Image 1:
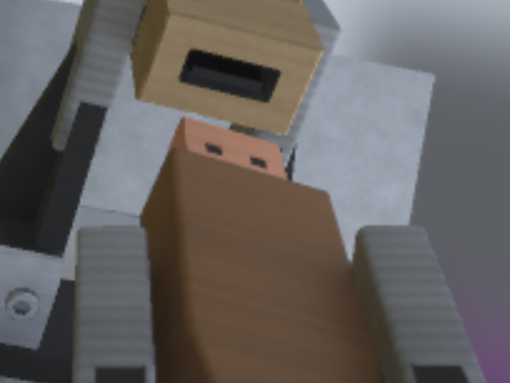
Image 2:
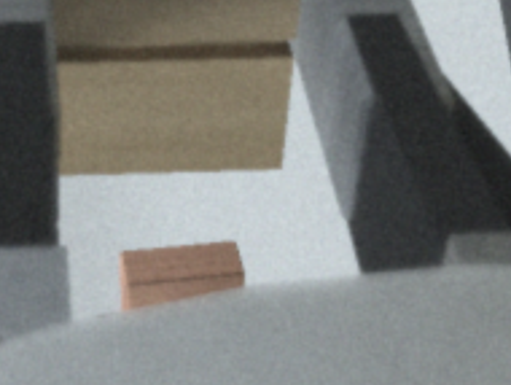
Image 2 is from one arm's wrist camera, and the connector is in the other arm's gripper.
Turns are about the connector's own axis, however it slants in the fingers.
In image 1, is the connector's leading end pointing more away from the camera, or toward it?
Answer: Away
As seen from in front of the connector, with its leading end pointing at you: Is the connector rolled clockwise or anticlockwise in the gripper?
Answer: Anticlockwise
